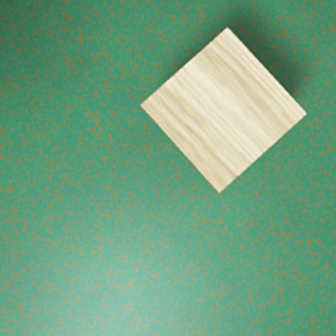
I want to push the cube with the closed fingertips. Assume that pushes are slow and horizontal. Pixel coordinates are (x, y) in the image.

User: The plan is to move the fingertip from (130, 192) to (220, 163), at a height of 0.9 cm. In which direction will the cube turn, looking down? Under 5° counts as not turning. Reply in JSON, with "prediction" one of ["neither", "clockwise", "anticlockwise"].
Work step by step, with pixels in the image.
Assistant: In the image, it goes mostly right.
The center of mass is at (220, 115).
The push's line passes below the center of mass.
Pushing right, below the center of mass, turns it counterclockwise.
Answer: {"prediction": "anticlockwise"}
